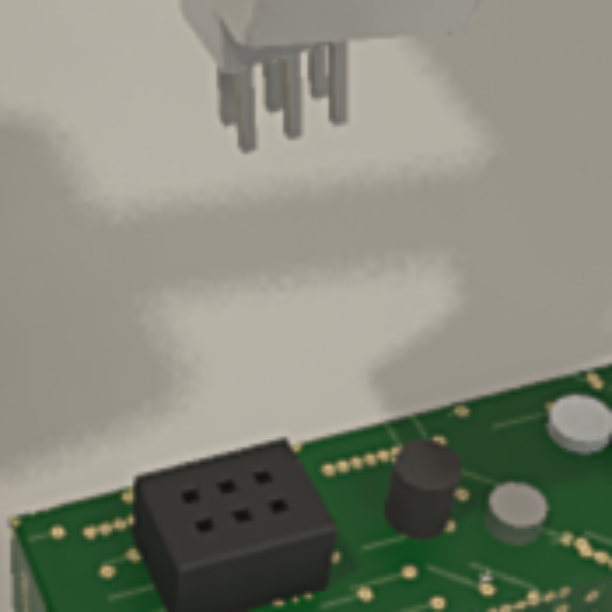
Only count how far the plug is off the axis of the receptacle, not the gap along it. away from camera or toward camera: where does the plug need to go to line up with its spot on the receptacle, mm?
toward camera, 1 mm
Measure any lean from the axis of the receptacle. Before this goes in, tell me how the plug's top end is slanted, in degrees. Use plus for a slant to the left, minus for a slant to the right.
+6°
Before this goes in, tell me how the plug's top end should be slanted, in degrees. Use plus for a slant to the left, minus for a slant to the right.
-6°
